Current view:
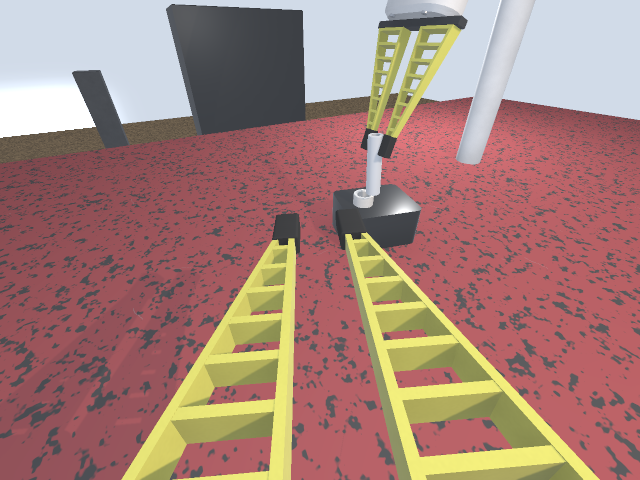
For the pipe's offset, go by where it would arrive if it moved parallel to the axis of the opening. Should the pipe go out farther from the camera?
Yes
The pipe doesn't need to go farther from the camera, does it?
Yes, it does.
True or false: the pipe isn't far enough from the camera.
True
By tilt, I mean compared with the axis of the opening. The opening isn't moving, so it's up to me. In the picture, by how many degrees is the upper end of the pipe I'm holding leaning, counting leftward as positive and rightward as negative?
4°
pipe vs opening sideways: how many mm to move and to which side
10 mm, left
